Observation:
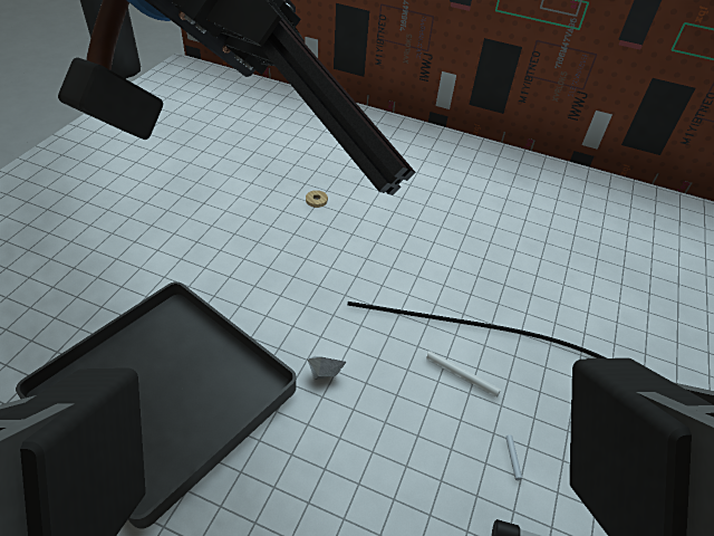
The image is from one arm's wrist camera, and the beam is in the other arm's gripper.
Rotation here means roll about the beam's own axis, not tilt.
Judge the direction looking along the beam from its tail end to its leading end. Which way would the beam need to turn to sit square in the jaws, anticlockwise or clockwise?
anticlockwise
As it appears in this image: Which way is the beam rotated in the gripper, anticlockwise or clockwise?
anticlockwise
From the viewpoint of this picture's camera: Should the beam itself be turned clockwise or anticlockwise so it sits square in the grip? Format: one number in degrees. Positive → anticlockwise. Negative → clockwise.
-7
